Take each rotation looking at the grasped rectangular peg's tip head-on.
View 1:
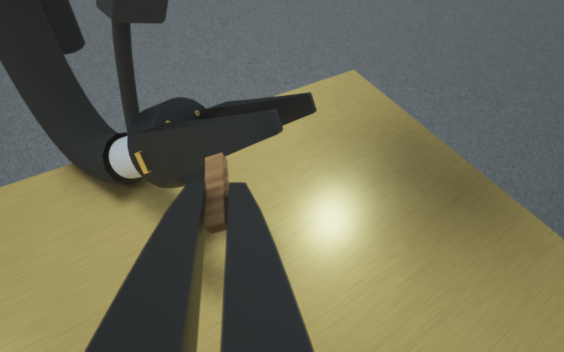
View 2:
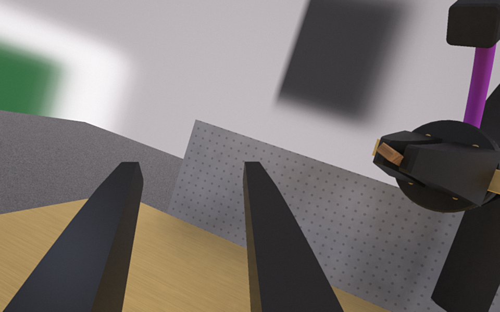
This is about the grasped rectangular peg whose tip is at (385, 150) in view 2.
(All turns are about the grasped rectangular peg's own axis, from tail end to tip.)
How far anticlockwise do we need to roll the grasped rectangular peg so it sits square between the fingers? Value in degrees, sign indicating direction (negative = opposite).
22
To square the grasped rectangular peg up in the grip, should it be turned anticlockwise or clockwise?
anticlockwise
